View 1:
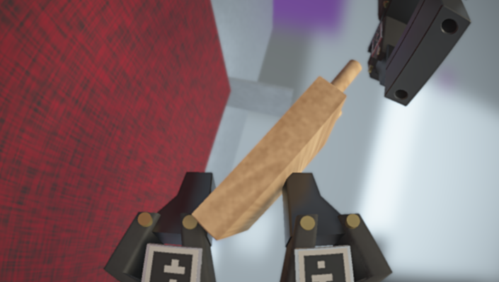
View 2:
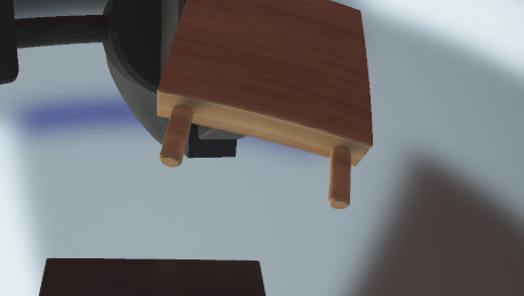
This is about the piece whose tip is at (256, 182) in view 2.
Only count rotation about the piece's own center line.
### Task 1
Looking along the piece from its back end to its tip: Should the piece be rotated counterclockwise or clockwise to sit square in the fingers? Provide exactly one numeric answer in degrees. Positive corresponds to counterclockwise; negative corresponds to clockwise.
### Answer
-11.9
